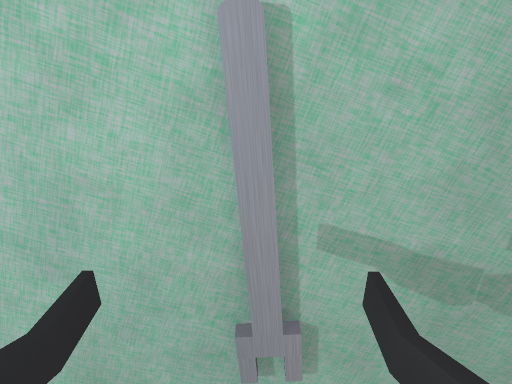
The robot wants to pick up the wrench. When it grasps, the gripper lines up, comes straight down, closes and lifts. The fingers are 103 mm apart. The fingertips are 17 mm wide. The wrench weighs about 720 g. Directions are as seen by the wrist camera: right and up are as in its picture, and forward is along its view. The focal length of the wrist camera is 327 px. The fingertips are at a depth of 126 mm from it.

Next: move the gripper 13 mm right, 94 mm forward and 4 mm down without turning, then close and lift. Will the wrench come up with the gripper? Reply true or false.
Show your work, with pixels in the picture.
Open fingertips: (184, 252) and (337, 253)
Their height above the table: 8 mm
Way in: clear.
The fingers overlap it by 5 mm from their tips.
Width at the pads: 23 mm
Once gripped, the pads press on it about 5° from head-on.
Weight: about 720 g
Center of mass: (261, 251), 1 mm horizontally from the middle of where it's gripped
The pads can hold that.
Answer: true

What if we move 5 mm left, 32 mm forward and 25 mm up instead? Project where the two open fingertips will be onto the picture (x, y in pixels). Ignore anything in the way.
(119, 217) and (333, 218)

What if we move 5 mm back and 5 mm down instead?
(91, 304) and (369, 306)

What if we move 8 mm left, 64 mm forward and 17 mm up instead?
(136, 225) and (313, 226)

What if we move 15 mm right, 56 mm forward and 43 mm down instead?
(172, 336) and (357, 337)

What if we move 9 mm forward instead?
(108, 281) and (357, 282)

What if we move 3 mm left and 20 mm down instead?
(90, 340) and (358, 341)

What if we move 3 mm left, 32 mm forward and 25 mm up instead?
(122, 217) and (336, 218)

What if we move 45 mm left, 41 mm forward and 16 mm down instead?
(48, 295) and (250, 296)
